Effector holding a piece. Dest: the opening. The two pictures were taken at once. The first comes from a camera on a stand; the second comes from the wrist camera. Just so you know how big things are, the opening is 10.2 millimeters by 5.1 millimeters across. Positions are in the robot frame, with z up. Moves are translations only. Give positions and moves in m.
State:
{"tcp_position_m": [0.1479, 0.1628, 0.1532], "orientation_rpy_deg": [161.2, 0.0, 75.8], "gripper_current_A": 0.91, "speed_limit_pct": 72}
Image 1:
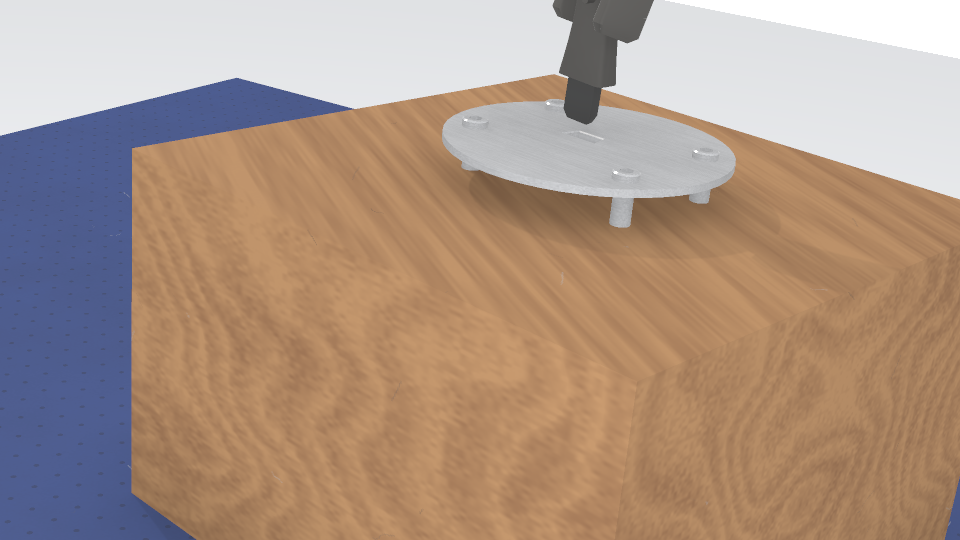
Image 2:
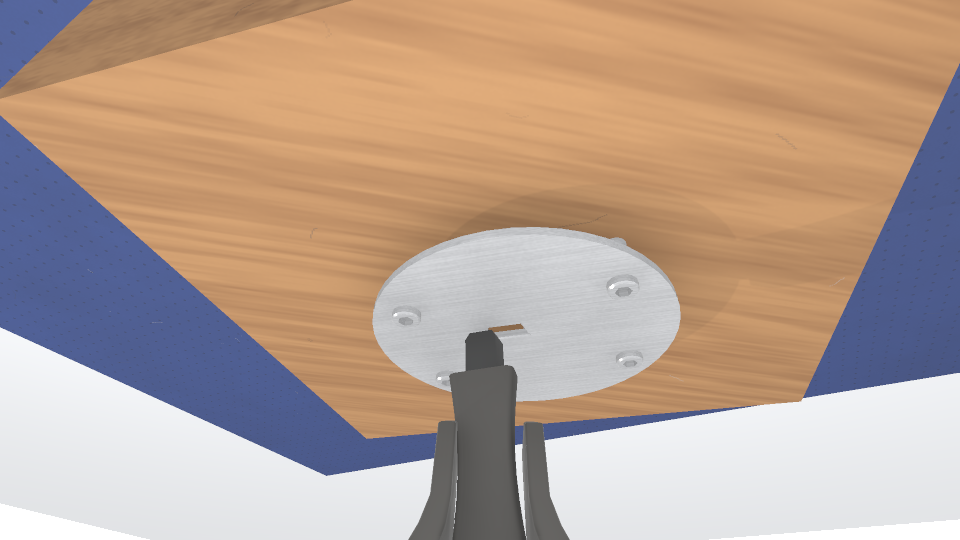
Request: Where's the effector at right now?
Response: [0.1479, 0.1628, 0.1532]
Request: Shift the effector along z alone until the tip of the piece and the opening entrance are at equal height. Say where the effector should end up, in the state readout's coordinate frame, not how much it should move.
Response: [0.1479, 0.1628, 0.1508]
